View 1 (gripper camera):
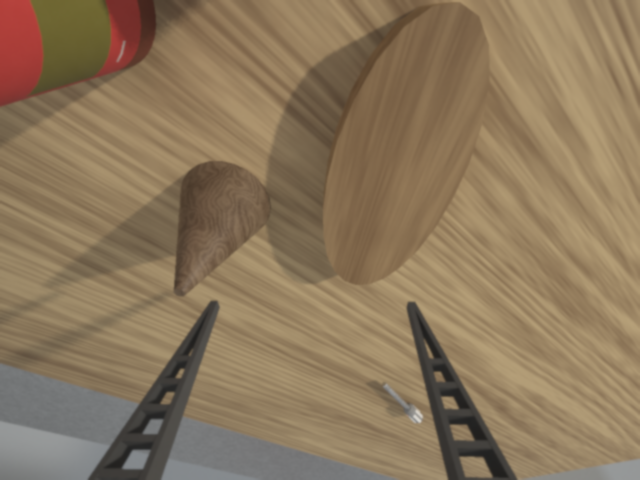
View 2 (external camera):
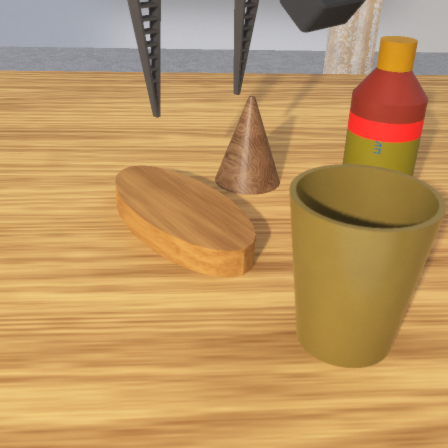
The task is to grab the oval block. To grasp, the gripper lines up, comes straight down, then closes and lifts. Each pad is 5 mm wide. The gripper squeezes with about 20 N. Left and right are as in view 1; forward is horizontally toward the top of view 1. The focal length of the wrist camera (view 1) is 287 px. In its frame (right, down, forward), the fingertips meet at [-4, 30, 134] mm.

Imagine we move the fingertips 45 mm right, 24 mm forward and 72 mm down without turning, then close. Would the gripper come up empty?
No
